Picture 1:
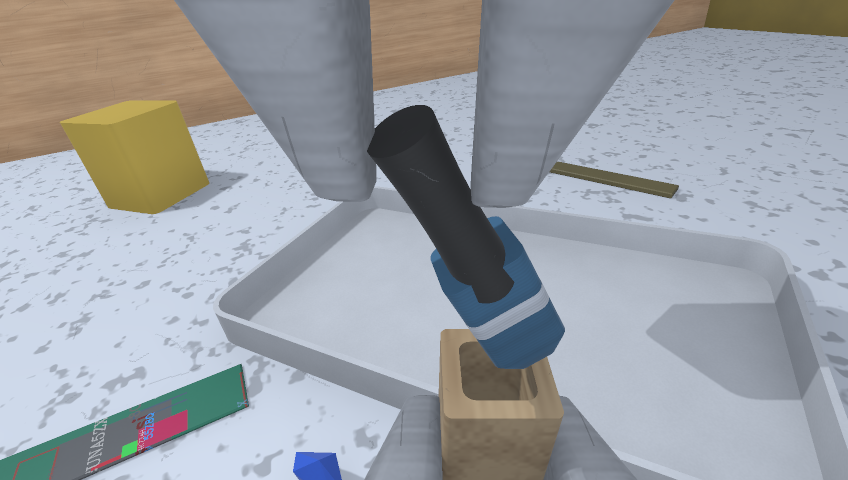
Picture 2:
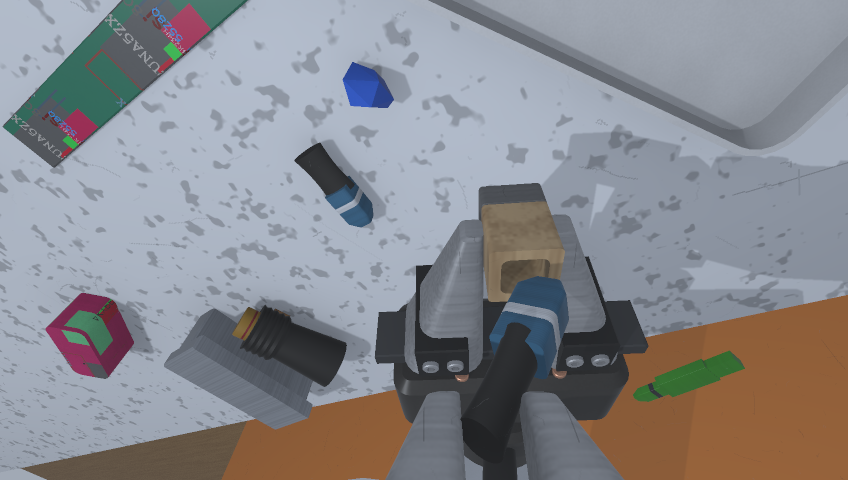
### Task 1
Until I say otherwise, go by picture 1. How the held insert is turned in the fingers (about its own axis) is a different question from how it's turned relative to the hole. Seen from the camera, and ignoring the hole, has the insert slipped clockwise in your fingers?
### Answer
No
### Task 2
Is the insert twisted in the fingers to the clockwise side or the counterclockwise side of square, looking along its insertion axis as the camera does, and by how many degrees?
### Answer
the counterclockwise side, 17 degrees
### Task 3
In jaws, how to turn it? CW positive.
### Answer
+17°
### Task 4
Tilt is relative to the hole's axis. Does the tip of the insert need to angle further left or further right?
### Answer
Further left
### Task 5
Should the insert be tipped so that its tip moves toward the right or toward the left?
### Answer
Its tip should move toward the left.
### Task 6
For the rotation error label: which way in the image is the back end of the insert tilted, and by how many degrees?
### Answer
Left, 27°
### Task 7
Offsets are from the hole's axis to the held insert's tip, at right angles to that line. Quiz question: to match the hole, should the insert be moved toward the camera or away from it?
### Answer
Toward it
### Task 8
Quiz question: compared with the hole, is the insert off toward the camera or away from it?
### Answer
Away from it
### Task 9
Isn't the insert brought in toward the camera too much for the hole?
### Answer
No
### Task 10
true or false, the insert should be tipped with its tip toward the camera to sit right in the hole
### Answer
true
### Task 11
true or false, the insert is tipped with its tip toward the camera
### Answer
false
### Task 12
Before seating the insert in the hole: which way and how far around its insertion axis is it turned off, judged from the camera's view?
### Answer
counterclockwise 12°
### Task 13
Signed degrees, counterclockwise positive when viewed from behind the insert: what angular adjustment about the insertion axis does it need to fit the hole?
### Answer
-12
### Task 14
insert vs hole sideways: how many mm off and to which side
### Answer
4.6 mm, right
